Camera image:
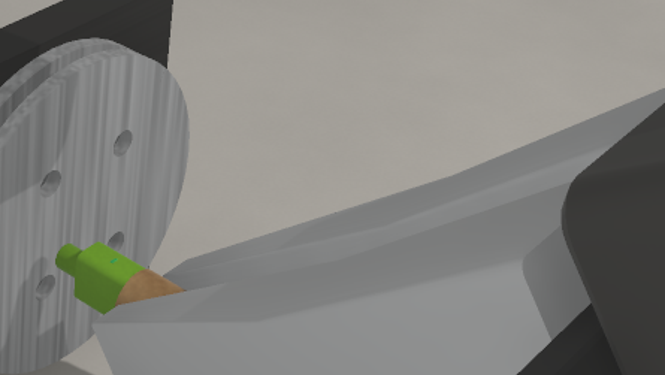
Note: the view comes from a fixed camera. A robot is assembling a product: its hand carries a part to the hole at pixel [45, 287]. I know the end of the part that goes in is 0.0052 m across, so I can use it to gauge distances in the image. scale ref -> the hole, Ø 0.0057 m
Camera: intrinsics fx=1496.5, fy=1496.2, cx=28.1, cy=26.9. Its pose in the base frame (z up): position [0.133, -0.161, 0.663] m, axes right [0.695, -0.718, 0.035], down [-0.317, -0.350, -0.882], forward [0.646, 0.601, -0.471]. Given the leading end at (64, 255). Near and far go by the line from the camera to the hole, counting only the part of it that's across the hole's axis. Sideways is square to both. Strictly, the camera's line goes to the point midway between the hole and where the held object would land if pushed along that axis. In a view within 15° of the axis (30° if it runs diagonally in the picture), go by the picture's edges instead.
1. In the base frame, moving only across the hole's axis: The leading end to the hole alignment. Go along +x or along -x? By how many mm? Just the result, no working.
+x, 1 mm
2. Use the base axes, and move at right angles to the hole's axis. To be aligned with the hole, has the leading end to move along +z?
no
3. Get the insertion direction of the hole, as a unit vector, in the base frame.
[0.00, 1.00, 0.00]
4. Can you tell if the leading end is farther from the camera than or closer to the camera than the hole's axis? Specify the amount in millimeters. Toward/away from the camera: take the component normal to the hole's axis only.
closer, 8 mm
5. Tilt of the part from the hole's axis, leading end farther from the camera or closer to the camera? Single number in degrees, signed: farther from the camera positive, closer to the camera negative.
0
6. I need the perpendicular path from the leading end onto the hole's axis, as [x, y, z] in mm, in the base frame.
[0.7, 0.0, -10.8]
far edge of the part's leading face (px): (70, 259)
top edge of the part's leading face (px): (71, 243)
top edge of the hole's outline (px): (52, 275)
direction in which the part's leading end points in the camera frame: [-0.72, -0.35, 0.60]
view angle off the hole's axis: 58°
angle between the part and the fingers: 36°
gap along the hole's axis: 5 mm
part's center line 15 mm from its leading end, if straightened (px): (124, 291)
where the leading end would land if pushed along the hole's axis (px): (45, 244)
